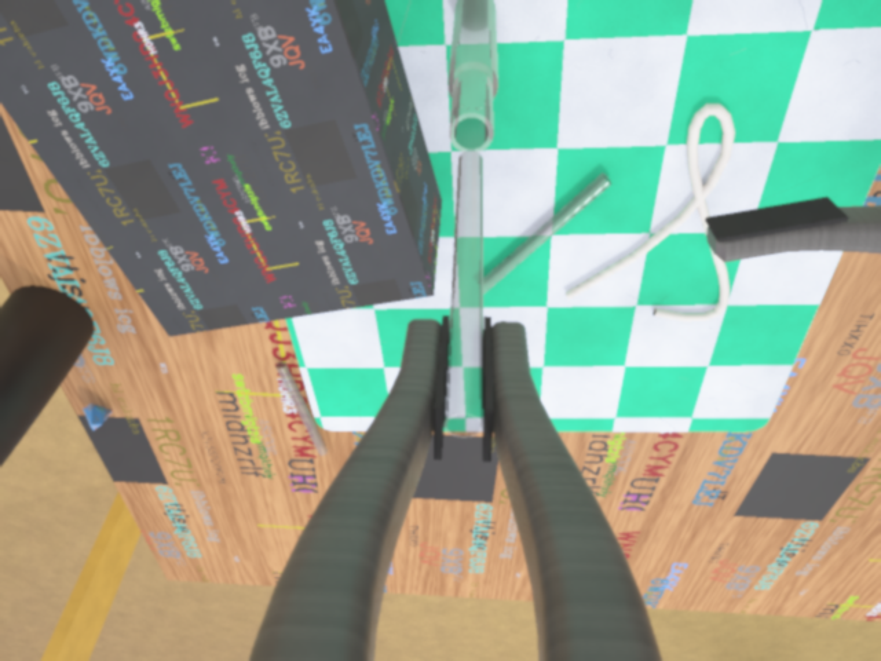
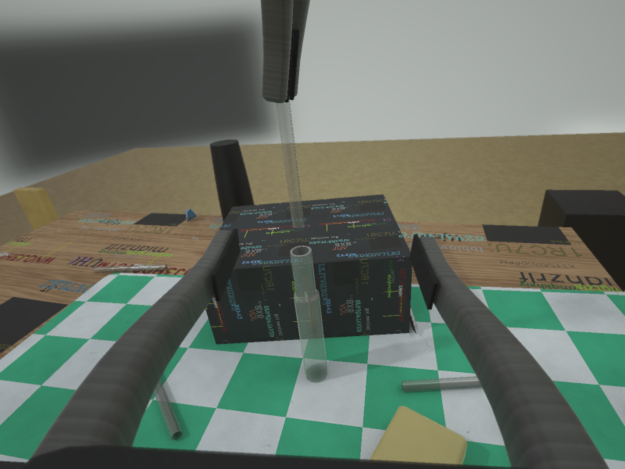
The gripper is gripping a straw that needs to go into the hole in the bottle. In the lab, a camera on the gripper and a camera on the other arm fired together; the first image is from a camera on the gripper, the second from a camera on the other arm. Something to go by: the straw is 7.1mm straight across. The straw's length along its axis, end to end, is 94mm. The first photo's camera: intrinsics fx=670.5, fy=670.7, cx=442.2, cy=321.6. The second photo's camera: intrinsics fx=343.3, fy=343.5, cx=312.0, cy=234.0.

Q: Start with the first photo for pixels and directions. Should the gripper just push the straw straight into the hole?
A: Yes. It's lined up and straight, so slide it straight in.
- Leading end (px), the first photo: x=470, y=161
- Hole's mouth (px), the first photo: x=471, y=133
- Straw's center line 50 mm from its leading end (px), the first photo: x=467, y=272
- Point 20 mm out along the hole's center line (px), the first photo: x=470, y=167
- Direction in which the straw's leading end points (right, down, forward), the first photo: [0.04, -0.68, 0.73]
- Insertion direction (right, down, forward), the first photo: [0.05, -0.68, 0.73]
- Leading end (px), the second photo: x=298, y=225
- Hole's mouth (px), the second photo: x=300, y=250
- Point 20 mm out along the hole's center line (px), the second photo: x=297, y=221
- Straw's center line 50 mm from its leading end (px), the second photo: x=287, y=140
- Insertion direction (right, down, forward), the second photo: [0.10, 0.89, 0.45]
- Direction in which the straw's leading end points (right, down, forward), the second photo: [0.10, 0.88, 0.46]
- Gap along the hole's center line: 17.5 mm
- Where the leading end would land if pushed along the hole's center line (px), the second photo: x=301, y=251
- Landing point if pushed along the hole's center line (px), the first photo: x=471, y=131
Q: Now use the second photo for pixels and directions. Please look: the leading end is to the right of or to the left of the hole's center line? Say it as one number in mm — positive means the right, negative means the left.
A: 0.6
